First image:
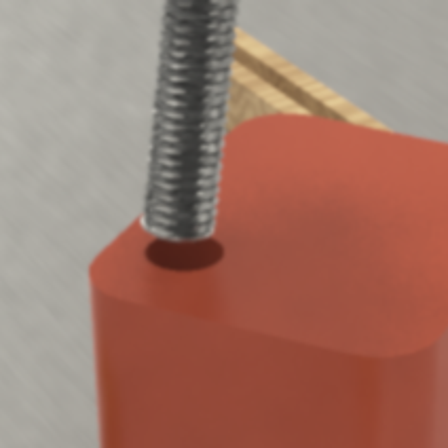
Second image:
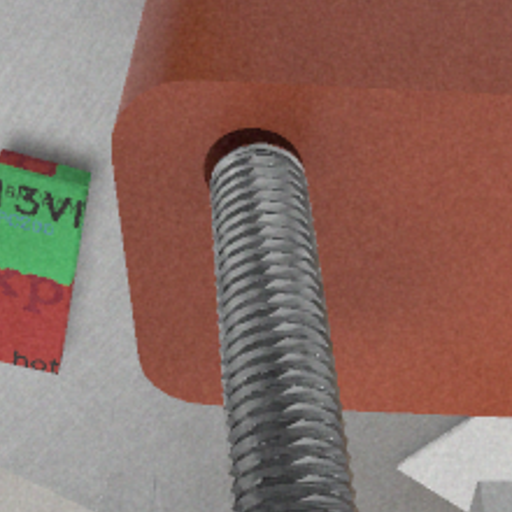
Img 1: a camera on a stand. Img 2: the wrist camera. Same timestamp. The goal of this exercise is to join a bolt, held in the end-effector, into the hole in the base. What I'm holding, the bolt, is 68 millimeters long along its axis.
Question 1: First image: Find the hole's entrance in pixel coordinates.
[184, 251]
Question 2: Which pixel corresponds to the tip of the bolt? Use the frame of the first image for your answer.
[177, 228]
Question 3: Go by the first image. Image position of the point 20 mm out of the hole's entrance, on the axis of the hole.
[181, 135]
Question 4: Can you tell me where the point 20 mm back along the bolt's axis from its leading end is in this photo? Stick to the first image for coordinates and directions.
[189, 108]
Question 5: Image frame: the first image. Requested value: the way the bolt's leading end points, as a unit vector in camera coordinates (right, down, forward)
[-0.15, 0.82, 0.56]
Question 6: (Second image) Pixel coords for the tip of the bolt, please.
[257, 180]
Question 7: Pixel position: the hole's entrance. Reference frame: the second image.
[253, 173]
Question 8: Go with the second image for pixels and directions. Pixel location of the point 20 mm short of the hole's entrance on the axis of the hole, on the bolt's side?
[246, 281]
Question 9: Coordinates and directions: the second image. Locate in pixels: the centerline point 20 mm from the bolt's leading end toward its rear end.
[271, 305]
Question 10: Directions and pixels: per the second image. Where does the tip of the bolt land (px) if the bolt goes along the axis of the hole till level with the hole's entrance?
[258, 163]
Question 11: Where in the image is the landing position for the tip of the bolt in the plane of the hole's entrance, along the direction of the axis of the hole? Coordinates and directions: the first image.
[178, 248]
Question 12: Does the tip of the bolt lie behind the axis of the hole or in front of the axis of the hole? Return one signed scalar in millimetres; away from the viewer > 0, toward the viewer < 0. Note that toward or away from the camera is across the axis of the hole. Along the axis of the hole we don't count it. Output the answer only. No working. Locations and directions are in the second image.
-2
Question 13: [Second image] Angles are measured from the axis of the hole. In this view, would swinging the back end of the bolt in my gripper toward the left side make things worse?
No
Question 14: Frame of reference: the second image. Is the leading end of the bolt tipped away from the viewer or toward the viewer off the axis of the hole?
Toward
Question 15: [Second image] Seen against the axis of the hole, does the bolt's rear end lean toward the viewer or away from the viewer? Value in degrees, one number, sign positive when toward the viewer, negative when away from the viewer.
-5
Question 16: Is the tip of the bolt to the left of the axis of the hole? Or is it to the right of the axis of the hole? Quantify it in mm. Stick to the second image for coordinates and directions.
1 mm right
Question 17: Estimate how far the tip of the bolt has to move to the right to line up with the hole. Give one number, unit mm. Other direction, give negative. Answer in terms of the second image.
-1
